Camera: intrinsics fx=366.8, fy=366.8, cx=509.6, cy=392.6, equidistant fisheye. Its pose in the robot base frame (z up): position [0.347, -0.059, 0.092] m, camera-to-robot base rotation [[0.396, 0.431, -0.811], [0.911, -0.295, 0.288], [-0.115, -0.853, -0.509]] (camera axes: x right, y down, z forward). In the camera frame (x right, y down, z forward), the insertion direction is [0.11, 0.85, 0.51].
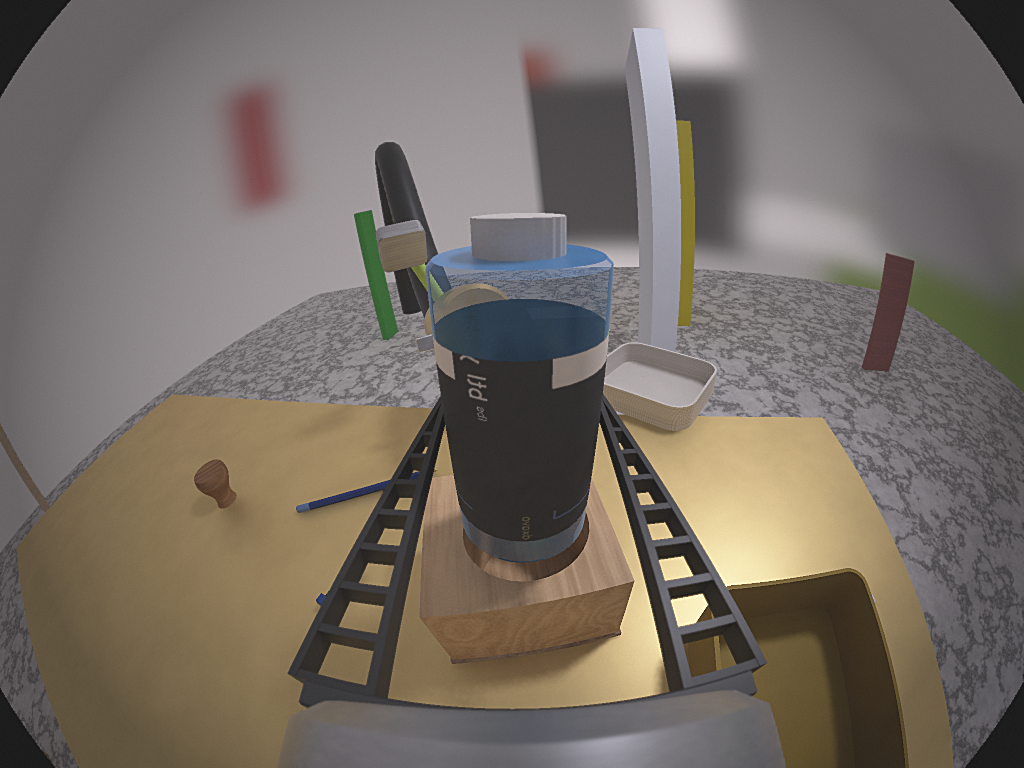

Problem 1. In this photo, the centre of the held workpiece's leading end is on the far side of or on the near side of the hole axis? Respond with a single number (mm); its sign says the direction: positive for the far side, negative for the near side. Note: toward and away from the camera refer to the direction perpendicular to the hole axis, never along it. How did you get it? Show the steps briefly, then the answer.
Leading end at (523, 514), hole at (525, 526)
Gap along the axis ≈ 12.8 mm
Pushed straight in, it lands at (525, 530)
Its miss has a component of 3.3 px to the near side
Scale that way ≈ 1.52 px/mm
Offset = 3.3 / 1.52 = 2.2 mm
Answer: -2.2
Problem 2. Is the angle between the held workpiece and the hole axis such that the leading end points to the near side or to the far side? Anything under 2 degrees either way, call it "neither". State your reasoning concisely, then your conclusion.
If it were straight, the held workpiece would be seen about 40° from end-on
It's seen about 40° from end-on
Its top leans 40 - 40 = 0°
Answer: neither
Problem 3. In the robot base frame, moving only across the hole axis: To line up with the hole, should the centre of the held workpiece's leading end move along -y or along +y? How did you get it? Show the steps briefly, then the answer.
Move right ≈ 0.2 mm, along [0.32, 0.95, 0.00]
Move to the far side ≈ 2.1 mm, along [-0.95, 0.32, 0.00]
y: 0.2 × 0.95 + 2.1 × 0.32 = 0.9 mm
Answer: +y
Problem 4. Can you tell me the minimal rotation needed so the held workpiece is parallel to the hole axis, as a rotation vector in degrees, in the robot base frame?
[4, -2, 0]
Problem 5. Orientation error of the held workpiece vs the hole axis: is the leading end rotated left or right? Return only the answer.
Left
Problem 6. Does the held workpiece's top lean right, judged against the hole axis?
Yes
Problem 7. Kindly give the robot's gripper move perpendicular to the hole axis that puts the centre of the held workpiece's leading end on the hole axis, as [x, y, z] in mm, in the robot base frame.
[-2.0, 0.9, 0.0]
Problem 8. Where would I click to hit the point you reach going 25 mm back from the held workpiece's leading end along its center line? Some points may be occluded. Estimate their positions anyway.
(522, 477)
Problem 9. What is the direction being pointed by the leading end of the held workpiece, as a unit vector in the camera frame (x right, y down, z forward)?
[0.03, 0.86, 0.51]
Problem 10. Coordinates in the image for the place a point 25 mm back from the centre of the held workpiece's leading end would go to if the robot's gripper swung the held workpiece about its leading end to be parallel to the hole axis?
(517, 477)
